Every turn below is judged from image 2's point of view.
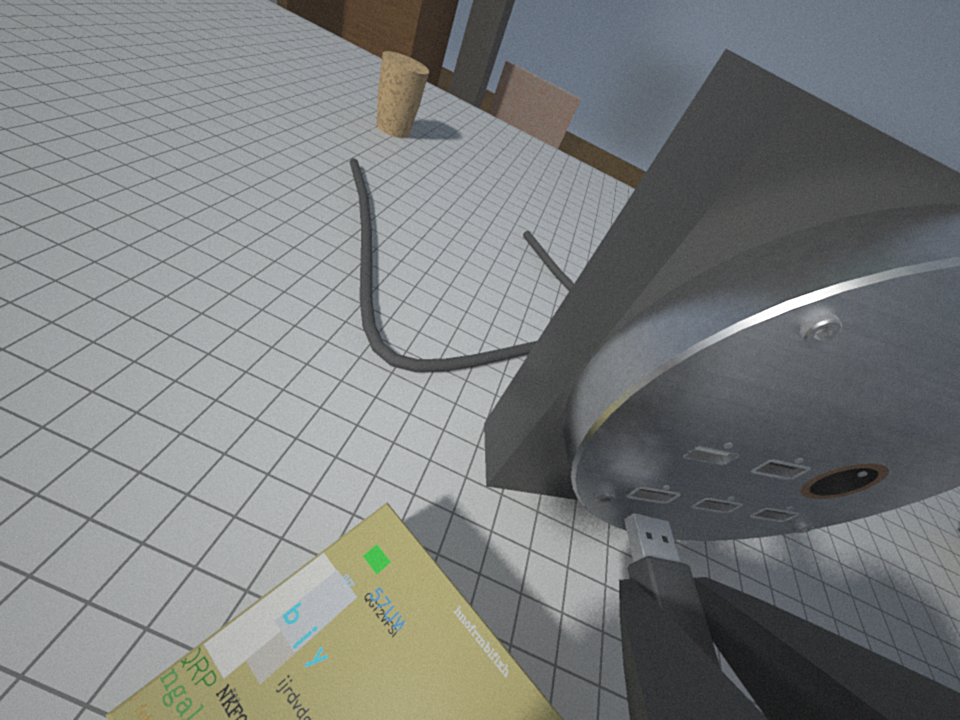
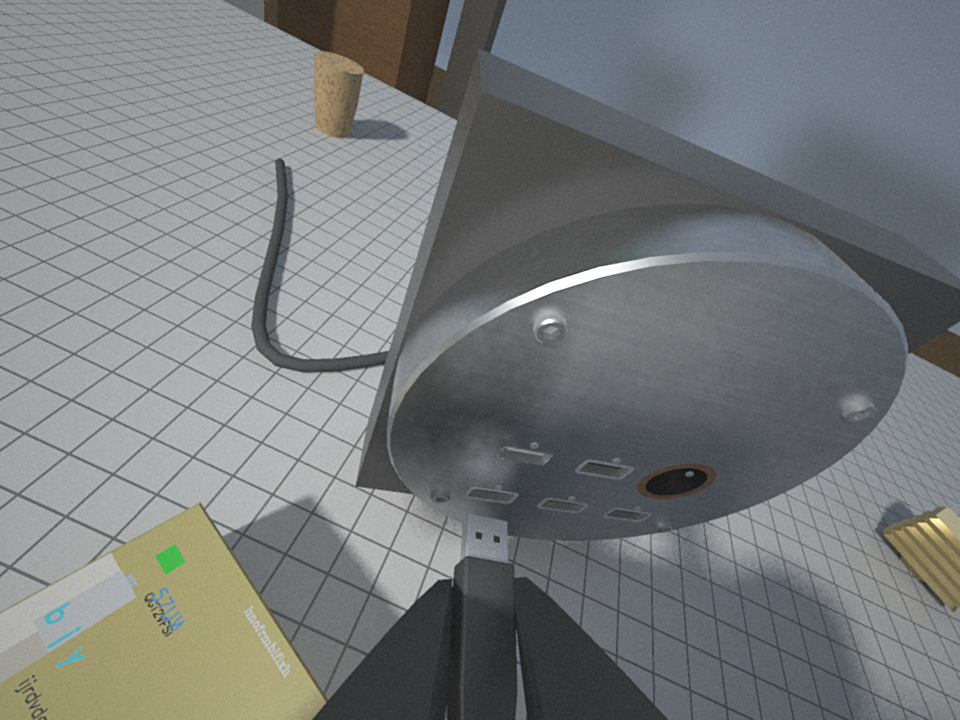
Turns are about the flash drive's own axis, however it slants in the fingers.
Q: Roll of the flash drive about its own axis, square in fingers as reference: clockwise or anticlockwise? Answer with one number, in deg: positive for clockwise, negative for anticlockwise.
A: 24

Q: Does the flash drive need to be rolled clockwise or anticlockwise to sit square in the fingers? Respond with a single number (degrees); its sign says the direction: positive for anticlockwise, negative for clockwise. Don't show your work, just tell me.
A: 24

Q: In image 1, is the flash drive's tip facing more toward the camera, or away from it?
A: Away
